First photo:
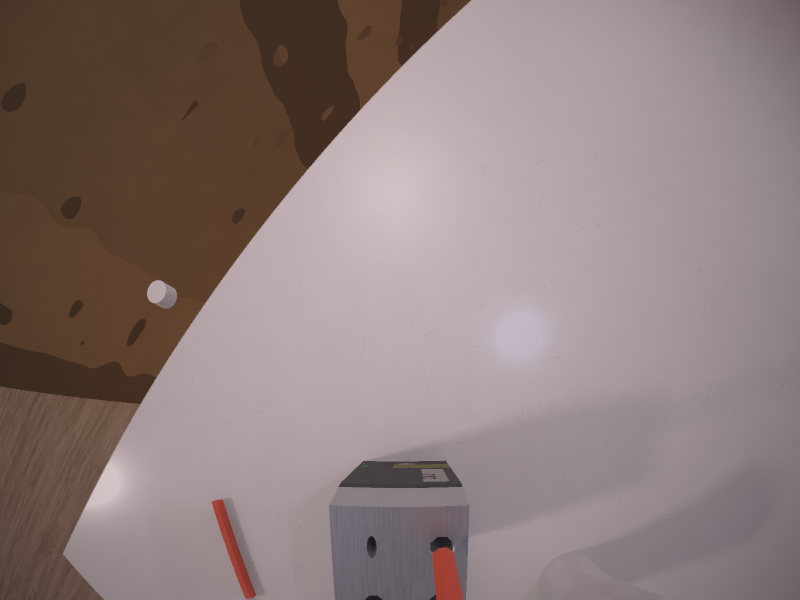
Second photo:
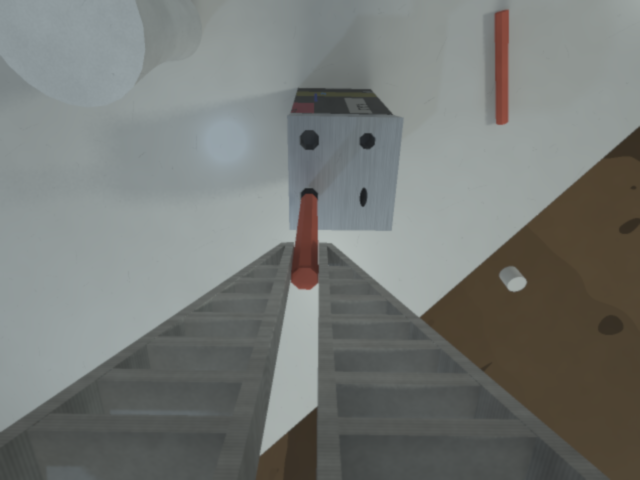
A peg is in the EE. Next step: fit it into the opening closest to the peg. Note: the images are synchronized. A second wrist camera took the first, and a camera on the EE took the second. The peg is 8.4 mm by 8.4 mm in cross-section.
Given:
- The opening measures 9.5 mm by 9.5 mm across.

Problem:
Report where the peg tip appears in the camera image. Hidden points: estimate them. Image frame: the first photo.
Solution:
(443, 555)
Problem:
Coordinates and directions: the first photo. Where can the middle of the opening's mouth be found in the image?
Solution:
(442, 547)
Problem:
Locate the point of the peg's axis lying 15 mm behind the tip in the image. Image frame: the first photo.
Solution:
(445, 573)
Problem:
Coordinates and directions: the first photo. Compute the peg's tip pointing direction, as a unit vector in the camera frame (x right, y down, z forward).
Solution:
[0.02, 0.11, 0.99]
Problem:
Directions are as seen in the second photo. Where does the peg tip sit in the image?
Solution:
(309, 201)
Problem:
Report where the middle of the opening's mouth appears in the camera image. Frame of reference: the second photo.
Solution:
(309, 196)
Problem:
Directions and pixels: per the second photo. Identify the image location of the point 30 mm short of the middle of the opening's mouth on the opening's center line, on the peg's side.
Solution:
(308, 214)
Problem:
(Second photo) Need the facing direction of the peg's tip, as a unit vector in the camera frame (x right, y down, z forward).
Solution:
[-0.01, -0.39, 0.92]
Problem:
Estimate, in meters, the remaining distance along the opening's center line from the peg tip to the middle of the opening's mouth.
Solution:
0.0087 m
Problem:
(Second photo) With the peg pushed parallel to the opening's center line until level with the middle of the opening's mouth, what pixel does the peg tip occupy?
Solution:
(309, 197)
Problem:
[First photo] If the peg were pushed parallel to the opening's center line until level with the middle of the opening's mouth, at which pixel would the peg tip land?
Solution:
(441, 546)
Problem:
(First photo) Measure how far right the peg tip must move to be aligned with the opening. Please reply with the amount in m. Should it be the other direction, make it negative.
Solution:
0.0002
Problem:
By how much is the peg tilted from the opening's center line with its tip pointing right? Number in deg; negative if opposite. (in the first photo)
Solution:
0.0
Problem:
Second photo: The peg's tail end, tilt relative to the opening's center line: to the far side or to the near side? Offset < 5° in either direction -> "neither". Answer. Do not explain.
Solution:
neither
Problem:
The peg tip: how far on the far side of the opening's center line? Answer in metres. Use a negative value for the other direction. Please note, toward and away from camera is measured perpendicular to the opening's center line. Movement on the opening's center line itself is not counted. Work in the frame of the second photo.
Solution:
0.0002
